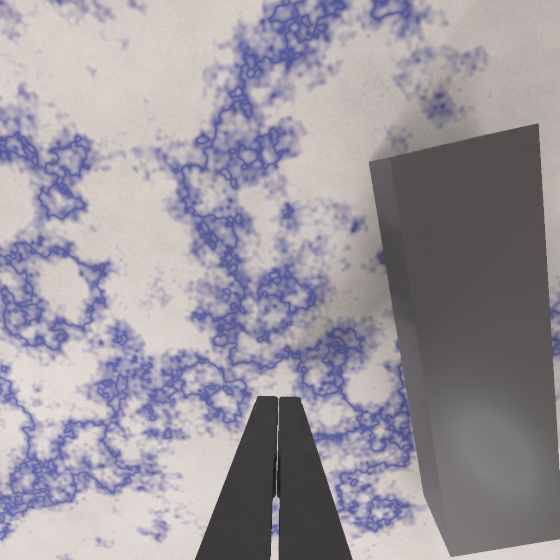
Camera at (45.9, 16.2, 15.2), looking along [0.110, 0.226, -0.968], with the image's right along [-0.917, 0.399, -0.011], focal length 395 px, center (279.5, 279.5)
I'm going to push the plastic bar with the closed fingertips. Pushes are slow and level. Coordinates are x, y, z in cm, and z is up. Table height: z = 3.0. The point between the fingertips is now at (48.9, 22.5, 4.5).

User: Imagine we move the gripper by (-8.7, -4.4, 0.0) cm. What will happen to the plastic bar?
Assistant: It slides, and turns clockwise by about 30° (seen from above).

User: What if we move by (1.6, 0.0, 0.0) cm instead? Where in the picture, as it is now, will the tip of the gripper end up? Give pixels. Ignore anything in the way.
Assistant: (229, 432)
